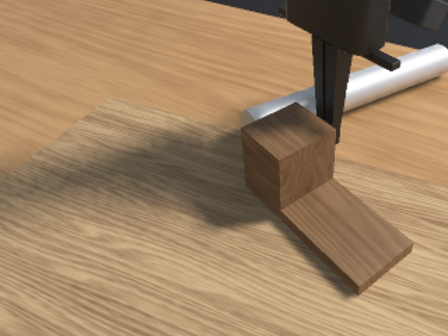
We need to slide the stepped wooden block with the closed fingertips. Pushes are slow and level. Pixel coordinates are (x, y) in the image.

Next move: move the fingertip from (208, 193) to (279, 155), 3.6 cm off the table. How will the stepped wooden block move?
It slides, and turns clockwise by about 10° (seen from above).
